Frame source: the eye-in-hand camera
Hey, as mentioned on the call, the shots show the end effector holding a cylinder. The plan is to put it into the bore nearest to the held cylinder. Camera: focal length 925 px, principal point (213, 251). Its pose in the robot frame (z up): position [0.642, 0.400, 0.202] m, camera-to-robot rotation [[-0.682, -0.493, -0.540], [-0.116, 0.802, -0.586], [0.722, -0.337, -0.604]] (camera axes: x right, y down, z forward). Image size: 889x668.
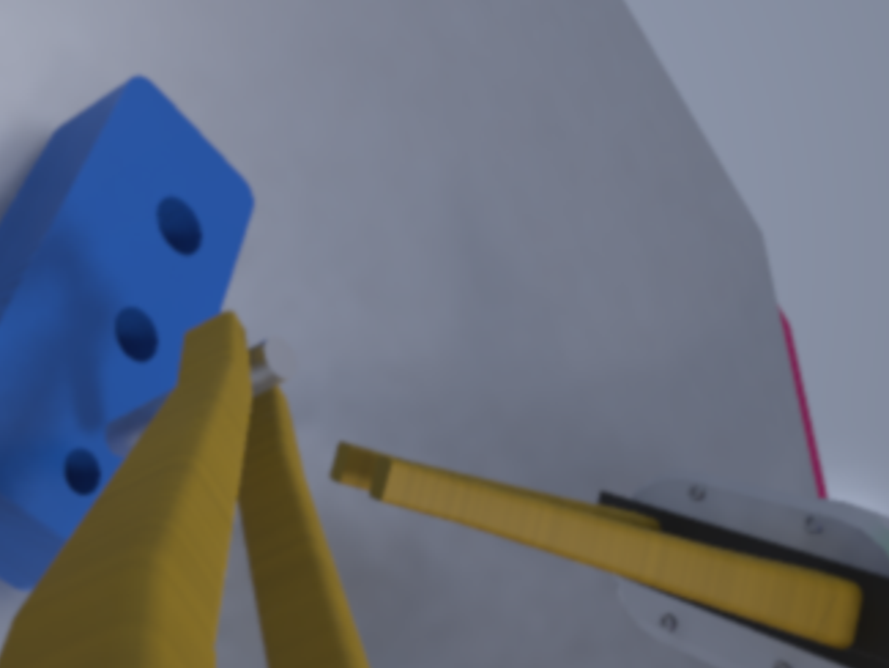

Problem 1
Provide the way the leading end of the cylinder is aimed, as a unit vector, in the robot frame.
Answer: [-0.10, 0.05, -0.99]
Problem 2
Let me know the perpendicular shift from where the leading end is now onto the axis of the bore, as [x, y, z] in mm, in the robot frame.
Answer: [0.7, 4.9, 0.0]
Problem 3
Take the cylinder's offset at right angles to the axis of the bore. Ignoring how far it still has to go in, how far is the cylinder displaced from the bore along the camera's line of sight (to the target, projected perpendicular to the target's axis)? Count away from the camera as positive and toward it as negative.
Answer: +3.4 mm
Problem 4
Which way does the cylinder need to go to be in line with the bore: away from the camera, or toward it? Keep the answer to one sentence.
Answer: It needs to go toward the camera.
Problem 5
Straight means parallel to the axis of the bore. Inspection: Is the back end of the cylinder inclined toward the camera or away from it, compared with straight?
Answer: The back end is inclined 3° toward the camera.
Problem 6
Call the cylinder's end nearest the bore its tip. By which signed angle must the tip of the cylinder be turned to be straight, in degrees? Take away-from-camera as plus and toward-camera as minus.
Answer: -3°
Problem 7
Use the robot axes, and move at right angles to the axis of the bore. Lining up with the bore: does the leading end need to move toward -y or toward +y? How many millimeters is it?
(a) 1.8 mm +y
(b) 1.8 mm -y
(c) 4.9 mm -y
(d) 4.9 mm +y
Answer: d
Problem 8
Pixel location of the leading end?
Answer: (120, 438)
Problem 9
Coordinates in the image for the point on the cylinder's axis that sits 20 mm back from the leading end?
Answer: (193, 401)
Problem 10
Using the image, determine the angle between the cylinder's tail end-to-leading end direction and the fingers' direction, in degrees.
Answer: 64
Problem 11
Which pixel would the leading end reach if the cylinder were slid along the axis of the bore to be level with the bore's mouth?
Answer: (90, 447)
